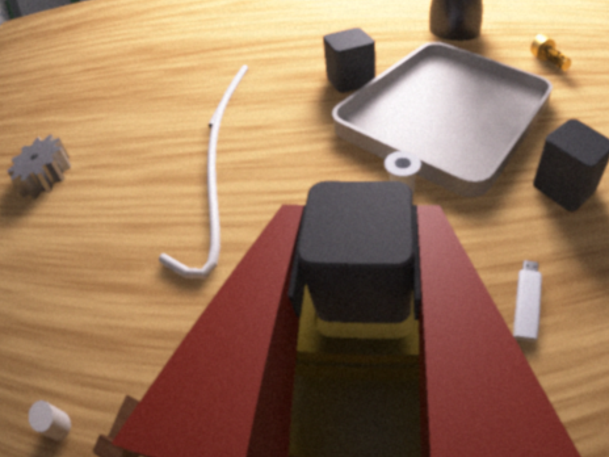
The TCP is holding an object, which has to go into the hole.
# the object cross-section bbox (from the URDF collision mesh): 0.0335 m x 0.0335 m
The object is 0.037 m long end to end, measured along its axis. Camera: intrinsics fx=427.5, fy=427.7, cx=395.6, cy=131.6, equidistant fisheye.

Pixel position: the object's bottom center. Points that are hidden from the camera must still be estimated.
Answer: [364, 283]
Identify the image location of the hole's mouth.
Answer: [365, 293]
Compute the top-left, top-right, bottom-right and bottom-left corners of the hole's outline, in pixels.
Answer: [322, 253], [413, 254], [416, 338], [311, 335]
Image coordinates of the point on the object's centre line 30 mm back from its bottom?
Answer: [358, 233]
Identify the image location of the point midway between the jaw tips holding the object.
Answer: [361, 217]
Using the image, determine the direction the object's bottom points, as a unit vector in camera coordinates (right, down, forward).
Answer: [0.00, 0.78, 0.62]
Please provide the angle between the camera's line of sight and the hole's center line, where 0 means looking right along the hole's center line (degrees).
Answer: 30 degrees
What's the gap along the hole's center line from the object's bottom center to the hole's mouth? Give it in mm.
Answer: 8.0 mm
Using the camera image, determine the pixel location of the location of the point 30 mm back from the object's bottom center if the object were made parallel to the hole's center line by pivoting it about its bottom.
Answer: [359, 233]
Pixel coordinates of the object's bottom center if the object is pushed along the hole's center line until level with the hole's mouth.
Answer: [365, 294]
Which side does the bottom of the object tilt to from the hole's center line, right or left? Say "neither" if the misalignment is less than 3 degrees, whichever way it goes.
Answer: neither
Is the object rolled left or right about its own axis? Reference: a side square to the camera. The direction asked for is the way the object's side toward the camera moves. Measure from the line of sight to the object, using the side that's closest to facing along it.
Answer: left
